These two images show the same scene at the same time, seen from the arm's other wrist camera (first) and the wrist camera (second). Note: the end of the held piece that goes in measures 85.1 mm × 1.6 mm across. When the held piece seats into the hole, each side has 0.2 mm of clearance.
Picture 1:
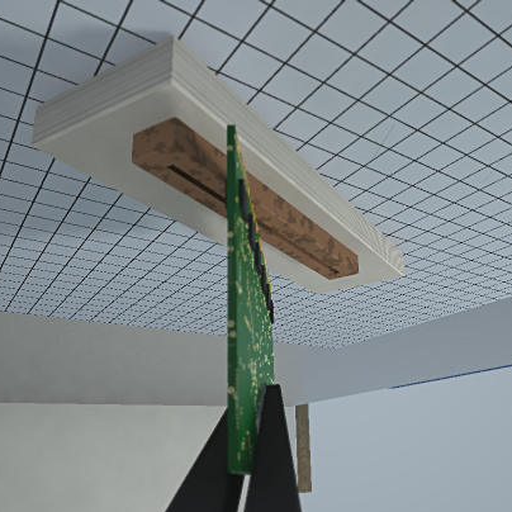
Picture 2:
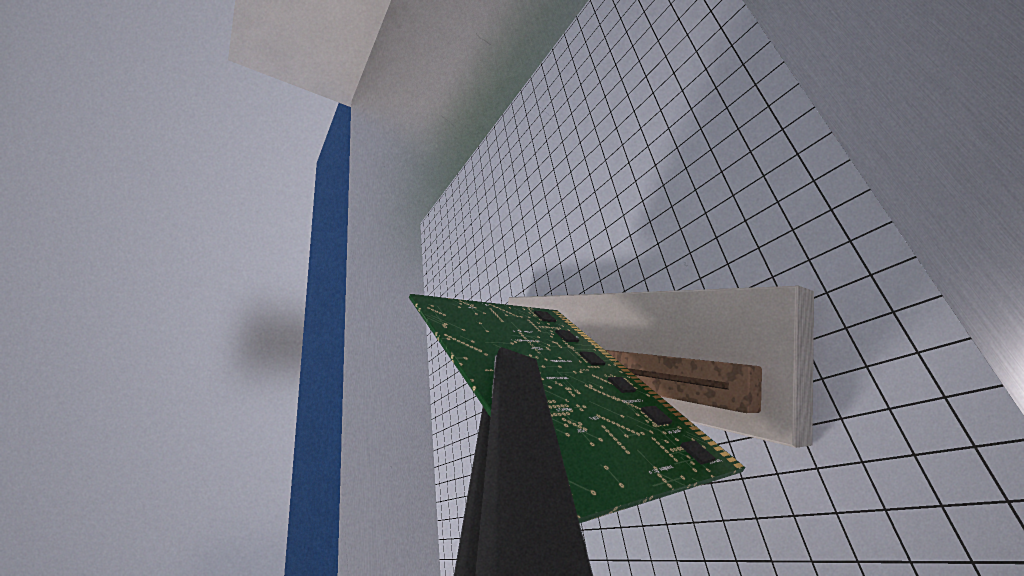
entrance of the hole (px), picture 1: (274, 232)
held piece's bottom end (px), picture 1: (255, 226)
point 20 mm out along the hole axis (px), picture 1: (275, 297)
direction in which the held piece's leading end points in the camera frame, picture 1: [-0.07, -0.94, 0.34]
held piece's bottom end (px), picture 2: (629, 373)
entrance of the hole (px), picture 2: (611, 368)
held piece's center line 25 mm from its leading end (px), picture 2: (577, 373)
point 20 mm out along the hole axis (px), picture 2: (570, 365)
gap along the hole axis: 2 mm
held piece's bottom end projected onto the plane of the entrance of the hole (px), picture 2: (634, 373)
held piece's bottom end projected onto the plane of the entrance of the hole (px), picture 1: (255, 218)
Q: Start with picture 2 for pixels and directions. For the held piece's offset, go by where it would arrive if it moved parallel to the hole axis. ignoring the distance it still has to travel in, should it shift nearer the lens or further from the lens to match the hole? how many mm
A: further from the lens, 10 mm
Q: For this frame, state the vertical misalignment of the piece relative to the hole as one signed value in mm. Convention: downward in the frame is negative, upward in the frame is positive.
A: -1 mm
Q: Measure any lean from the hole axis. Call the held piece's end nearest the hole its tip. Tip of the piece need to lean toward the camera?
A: Yes
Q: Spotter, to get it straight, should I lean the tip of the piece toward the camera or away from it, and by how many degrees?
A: Toward the camera, 2°
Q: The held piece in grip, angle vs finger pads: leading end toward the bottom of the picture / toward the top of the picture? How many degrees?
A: 1° up
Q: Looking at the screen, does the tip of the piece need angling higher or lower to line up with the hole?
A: Lower
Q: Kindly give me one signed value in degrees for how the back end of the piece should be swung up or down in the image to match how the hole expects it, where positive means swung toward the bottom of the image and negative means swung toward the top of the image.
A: -2°
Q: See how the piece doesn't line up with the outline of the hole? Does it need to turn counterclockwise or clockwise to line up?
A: counterclockwise
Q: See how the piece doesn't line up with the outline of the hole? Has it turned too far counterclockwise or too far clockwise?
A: clockwise
